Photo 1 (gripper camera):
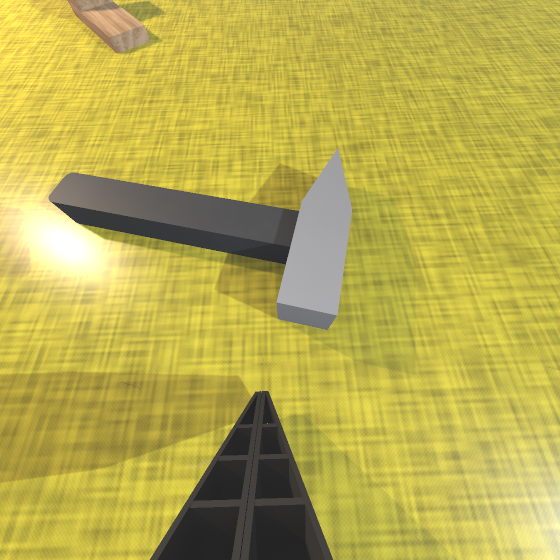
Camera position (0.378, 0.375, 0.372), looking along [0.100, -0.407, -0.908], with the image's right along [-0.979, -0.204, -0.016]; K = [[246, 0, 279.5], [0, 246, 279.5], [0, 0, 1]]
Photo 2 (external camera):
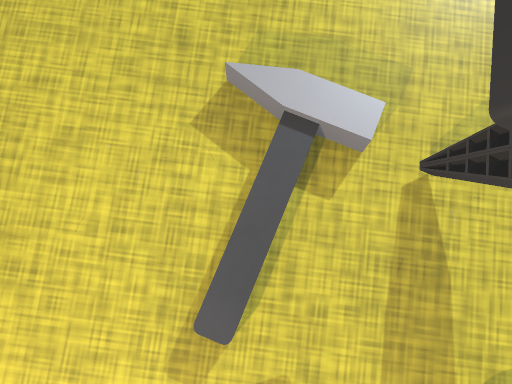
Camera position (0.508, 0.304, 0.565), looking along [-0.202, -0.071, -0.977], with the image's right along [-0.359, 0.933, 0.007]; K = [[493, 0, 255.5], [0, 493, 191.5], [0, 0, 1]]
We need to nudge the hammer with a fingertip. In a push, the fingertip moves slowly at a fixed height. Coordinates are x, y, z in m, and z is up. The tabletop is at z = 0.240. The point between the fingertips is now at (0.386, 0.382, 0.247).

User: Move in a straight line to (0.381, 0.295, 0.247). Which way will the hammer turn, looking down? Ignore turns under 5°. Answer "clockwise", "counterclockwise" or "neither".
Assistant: neither
